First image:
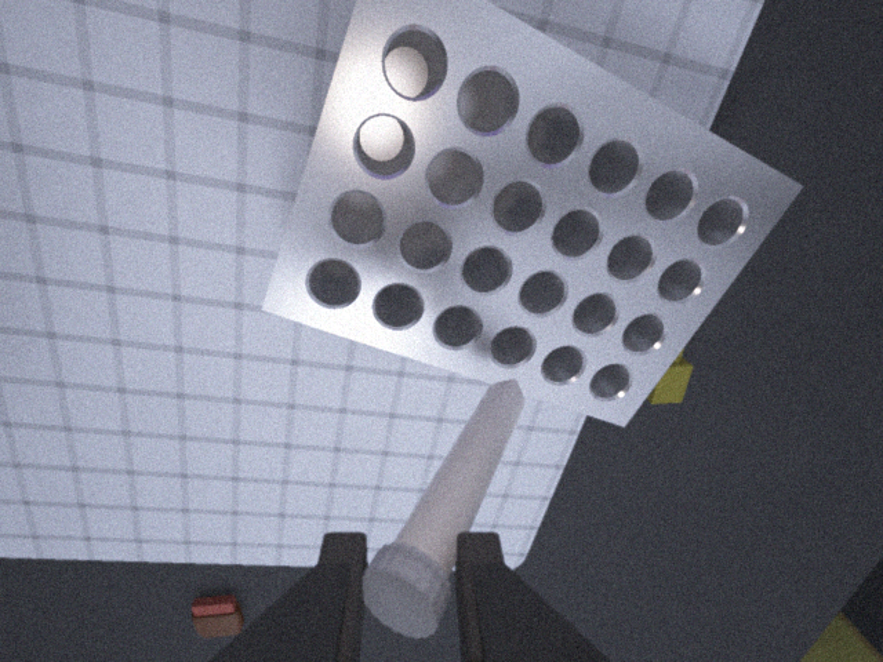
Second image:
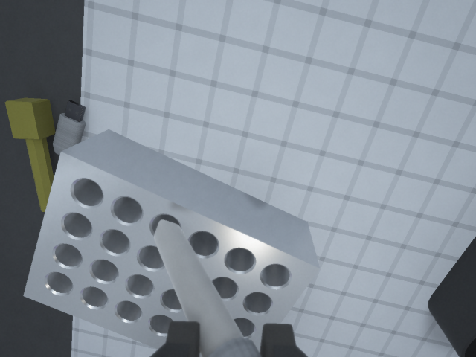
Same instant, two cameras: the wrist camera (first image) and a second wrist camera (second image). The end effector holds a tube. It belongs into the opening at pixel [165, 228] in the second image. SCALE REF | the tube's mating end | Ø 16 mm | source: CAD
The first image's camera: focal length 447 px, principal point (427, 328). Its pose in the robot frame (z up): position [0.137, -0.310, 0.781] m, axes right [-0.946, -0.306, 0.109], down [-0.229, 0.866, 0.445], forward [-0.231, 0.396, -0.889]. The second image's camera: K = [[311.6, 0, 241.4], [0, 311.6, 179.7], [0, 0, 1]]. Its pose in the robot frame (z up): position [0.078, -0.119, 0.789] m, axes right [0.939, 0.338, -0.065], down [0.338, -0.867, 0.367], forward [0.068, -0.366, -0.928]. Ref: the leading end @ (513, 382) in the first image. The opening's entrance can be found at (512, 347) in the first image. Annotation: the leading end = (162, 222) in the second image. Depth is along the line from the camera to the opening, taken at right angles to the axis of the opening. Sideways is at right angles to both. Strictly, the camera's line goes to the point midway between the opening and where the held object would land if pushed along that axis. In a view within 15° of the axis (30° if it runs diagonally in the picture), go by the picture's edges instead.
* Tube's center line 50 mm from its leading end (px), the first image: (475, 454)
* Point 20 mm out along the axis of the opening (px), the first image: (526, 372)
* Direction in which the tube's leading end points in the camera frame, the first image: [0.41, -0.37, 0.83]
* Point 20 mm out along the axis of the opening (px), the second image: (155, 245)
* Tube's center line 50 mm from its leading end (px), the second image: (187, 274)
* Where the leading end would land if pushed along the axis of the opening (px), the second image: (167, 214)
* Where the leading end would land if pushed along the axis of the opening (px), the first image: (506, 368)
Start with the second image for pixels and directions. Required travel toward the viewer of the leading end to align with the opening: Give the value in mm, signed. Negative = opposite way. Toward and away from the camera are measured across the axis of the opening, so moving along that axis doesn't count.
-10
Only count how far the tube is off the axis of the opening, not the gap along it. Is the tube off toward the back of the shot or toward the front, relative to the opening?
Toward the front
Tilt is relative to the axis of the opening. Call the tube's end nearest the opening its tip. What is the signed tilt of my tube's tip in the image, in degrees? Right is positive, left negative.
-27°
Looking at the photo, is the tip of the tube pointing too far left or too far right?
It's pointing too far left.
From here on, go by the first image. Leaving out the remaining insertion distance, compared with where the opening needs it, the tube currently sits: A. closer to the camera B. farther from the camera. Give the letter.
B
